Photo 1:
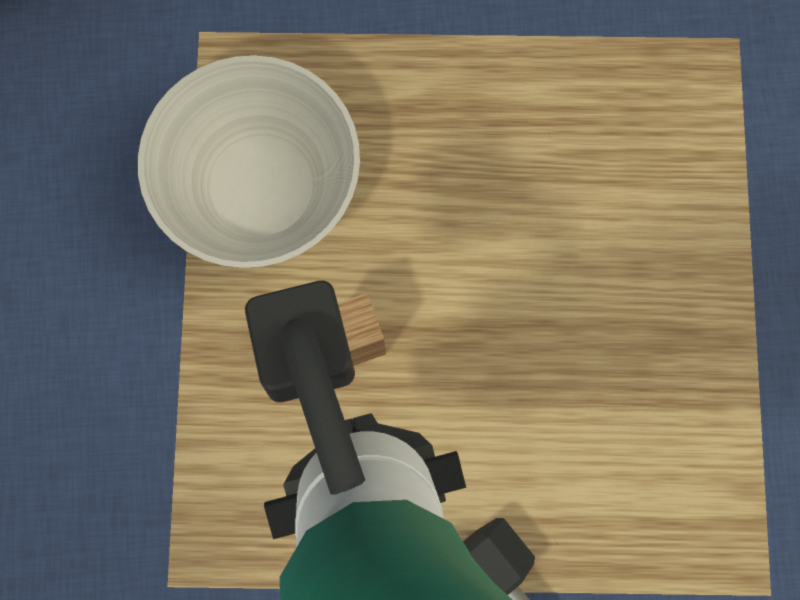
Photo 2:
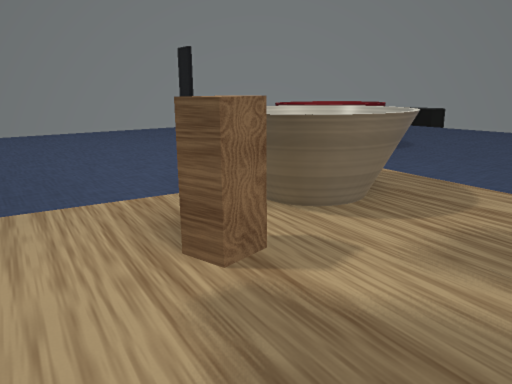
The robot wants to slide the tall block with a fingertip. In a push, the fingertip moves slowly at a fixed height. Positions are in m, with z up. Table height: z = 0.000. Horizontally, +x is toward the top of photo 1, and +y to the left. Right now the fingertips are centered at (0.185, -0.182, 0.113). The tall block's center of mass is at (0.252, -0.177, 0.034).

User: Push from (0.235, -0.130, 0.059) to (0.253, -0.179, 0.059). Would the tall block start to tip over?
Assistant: Yes
